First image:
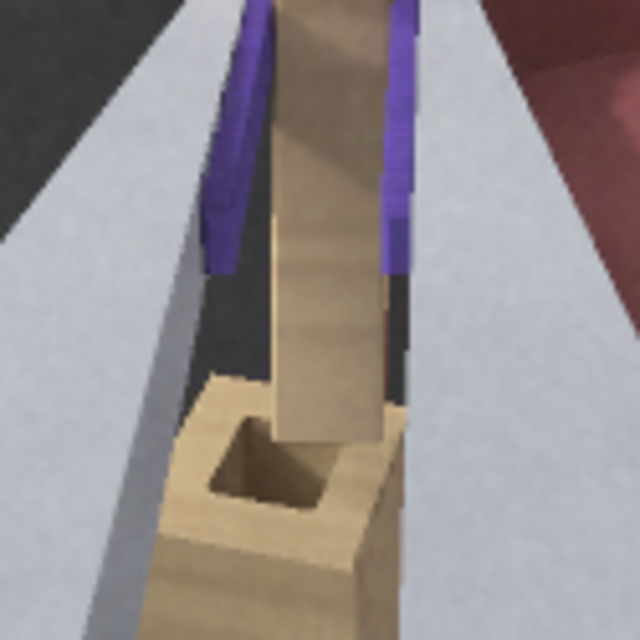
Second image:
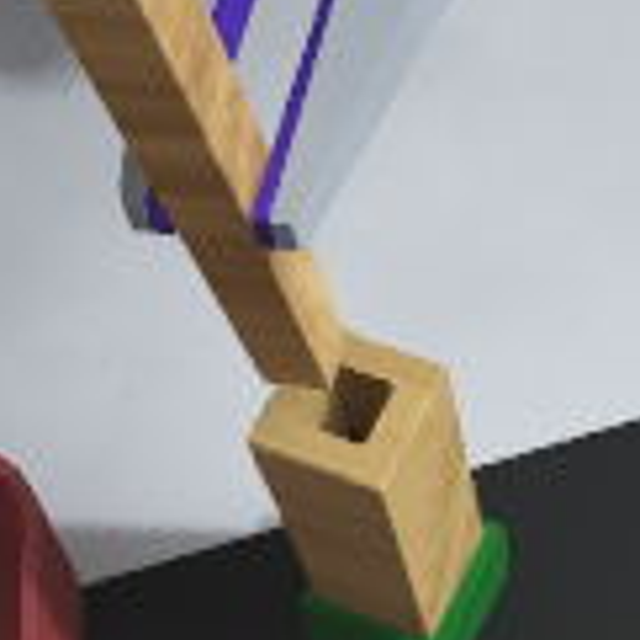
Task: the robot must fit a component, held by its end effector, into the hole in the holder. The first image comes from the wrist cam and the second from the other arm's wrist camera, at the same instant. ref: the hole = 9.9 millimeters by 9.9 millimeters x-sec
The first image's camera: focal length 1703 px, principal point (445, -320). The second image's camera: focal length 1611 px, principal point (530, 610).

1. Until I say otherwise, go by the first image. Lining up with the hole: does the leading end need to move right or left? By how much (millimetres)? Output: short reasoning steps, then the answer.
Leading end at (329, 414), hole at (278, 461)
Gap along the axis ≈ 6.8 mm
Pushed straight in, it lands at (330, 480)
Its miss has a component of 52.3 px right
Scale that way ≈ 11.62 px/mm
Offset = 52.3 / 11.62 = 4.5 mm
So: Left, 4.5 mm
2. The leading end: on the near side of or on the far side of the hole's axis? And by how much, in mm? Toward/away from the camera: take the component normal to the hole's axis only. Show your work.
The first image: leading end at (329, 414), hole at (278, 461)
The second image: leading end at (305, 355), hole at (346, 402)
Let g be the gap along the axis, d the offset away from the first image's camera, and s the offset to the right in the first image
s ≈ 4.5 mm
In the first image it looks 3.4 mm out along the axis: 0.76 g + 0.65 d - 0.01 s = 3.4
In the second image it looks 7.2 mm out along the axis: 0.53 g - 0.77 d + 0.34 s = 7.2
Solving: g = 6.8 mm, d = -2.7 mm
So: Near side, 2.7 mm
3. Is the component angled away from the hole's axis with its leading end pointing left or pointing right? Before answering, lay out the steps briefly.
Leading end at (329, 414)
30 mm back along its center line: (335, 84)
If it were straight, that would be at (326, 100)
The difference has a component of 10.1 px right
At about 12.41 px/mm, that's 10.1 / 12.41 = 0.8 mm
Its tail end leans asin(0.8 / 30) = 2° that way, so its leading end points left
So: Left
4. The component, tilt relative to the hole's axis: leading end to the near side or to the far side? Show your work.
Leading end at (329, 414)
30 mm back along its center line: (335, 84)
If it were straight, that would be at (326, 100)
The difference has a component of 16.3 px to the far side
At about 6.21 px/mm, that's 16.3 / 6.21 = 2.6 mm
Its tail end leans asin(2.6 / 30) = 5° that way, so its leading end points to the near side
So: Near side
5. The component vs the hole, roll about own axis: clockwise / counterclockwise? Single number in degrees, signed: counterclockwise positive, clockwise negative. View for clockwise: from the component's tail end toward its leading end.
13
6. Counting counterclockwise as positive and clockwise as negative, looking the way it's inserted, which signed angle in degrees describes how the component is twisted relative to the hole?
13°
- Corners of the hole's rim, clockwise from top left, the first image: (243, 414), (348, 433), (314, 512), (204, 491)
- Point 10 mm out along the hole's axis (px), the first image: (275, 364)
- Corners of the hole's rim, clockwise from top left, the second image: (330, 360), (396, 384), (363, 446), (296, 421)
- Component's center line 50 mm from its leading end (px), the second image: (185, 117)
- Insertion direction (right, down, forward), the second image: [0.07, 0.39, 0.92]
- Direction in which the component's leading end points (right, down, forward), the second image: [0.10, 0.31, 0.94]
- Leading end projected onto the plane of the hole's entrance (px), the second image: (315, 383)
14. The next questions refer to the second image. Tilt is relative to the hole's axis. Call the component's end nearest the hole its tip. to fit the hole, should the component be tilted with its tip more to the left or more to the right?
left
